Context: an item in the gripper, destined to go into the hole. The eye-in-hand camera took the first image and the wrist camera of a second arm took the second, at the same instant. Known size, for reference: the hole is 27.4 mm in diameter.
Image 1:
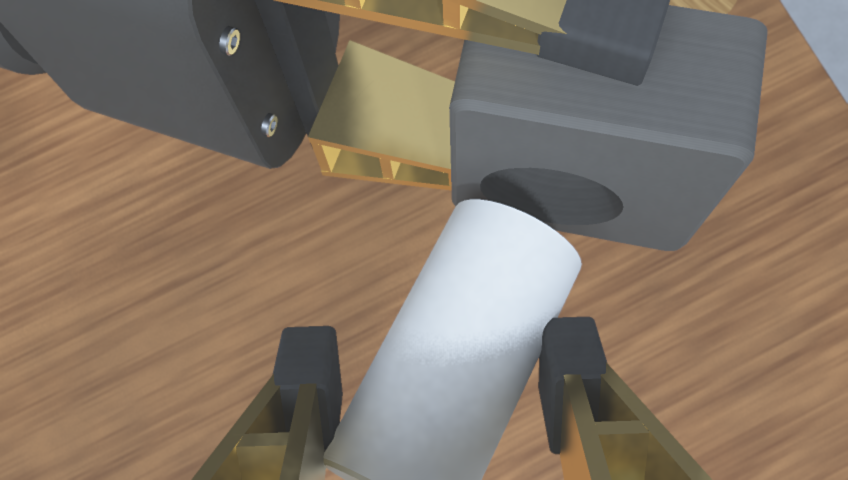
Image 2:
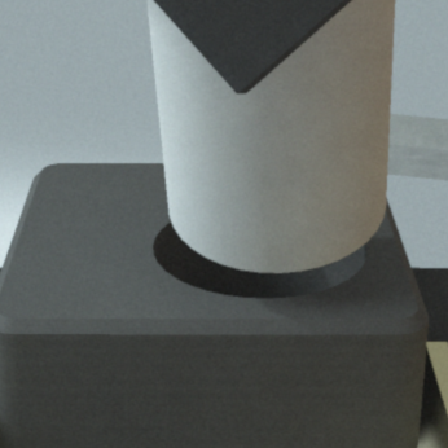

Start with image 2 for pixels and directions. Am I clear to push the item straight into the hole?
Not yet. Swing the item's back end 3 degrees right and 15 degrees away from the camera, pivoting on its tip. Shift the item 2.0 mm left and 4.7 mm away from the camera. Then slide it straight in.
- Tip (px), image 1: (516, 239)
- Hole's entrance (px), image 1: (550, 198)
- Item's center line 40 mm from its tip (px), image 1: (421, 429)
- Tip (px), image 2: (276, 199)
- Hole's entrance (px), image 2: (259, 246)
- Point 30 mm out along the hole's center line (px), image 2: (264, 18)
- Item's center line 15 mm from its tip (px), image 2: (273, 96)
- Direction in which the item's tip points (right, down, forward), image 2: [0.06, 0.79, 0.61]
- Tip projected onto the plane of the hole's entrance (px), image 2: (274, 263)
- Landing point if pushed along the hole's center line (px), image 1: (524, 196)
